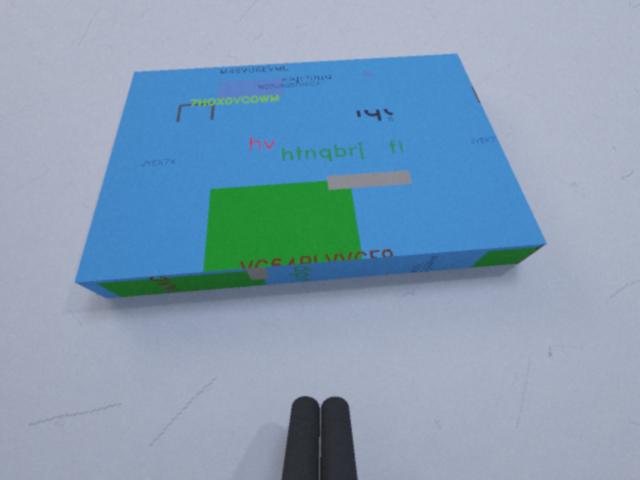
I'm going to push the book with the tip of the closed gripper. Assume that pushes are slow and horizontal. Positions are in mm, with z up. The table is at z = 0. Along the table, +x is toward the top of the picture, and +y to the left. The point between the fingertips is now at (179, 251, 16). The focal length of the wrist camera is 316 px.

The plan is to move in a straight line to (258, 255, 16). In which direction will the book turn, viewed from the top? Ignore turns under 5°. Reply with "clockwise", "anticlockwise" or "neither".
neither
